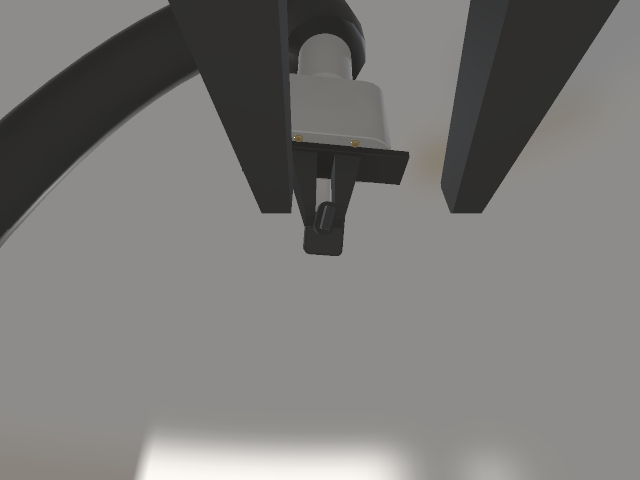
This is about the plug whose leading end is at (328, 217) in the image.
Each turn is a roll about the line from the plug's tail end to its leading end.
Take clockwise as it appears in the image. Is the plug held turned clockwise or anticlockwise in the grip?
Clockwise
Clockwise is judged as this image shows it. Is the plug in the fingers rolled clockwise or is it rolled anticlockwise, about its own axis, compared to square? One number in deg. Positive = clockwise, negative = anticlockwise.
9.9
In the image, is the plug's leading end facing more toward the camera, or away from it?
Toward
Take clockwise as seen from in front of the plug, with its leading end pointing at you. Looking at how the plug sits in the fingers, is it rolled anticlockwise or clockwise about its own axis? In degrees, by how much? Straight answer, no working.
9.9° clockwise
